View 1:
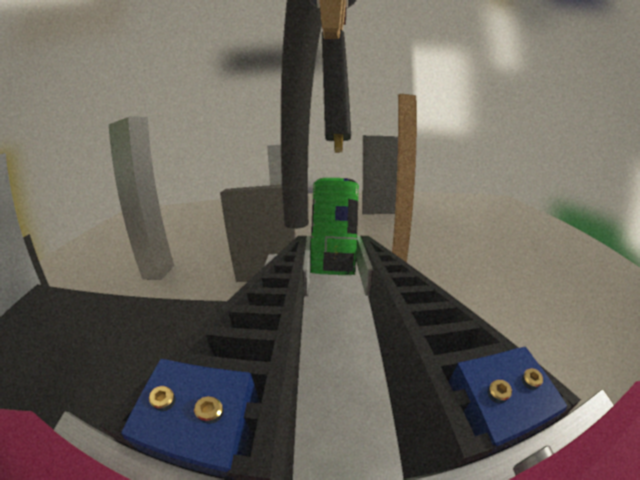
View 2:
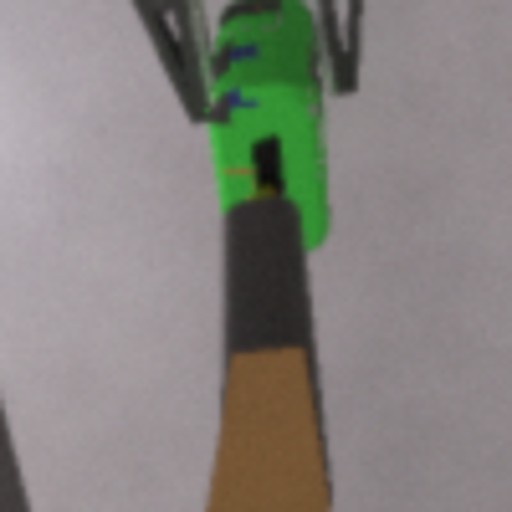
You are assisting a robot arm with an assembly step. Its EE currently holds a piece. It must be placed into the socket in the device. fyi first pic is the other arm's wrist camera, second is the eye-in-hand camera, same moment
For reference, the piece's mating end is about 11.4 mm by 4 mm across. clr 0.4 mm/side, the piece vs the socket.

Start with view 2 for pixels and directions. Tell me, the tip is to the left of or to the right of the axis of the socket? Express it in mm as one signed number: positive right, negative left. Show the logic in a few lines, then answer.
Tip at (264, 217), socket at (268, 166)
Gap along the axis ≈ 16.9 mm
Pushed straight in, it lands at (265, 163)
Its miss has a component of 2.5 px left
Scale that way ≈ 5.75 px/mm
Offset = 2.5 / 5.75 = 0.4 mm
So: -0.4
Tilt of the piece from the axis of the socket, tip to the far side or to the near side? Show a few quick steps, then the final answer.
If it were straight, the piece would be seen about 34° from end-on
It's seen about 26° from end-on
Its tail end leans 34 - 26 = 8° to the near side, so its tip points to the far side
So: far side
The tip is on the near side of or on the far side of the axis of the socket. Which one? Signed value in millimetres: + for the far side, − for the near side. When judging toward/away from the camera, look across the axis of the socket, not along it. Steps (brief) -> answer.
View 2: tip at (264, 217), socket at (268, 166)
View 1: tip at (338, 150), socket at (336, 185)
Let g be the gap along the axis, d the offset away from view 2's camera, and s the offset to the right in view 2
s ≈ -0.4 mm
In view 2 it looks 8.3 mm out along the axis: 0.52 g + 0.85 d = 8.3
In view 1 it looks 16.6 mm out along the axis: 0.97 g - 0.23 d - 0.04 s = 16.6
Solving: g = 17.0 mm, d = -0.6 mm
So: -0.6
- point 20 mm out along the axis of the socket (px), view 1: (337, 144)
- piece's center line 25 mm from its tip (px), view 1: (336, 102)
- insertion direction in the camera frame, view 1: [-0.04, 1.00, -0.01]
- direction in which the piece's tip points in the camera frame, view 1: [0.02, 0.99, 0.10]
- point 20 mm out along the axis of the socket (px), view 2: (266, 231)
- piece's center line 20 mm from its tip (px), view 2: (267, 277)
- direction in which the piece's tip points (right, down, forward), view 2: [-0.02, -0.51, 0.86]
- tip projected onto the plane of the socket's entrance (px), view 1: (337, 184)
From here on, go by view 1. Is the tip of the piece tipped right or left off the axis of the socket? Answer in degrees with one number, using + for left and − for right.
-3
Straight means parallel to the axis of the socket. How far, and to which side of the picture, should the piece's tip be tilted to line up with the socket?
3° to the left
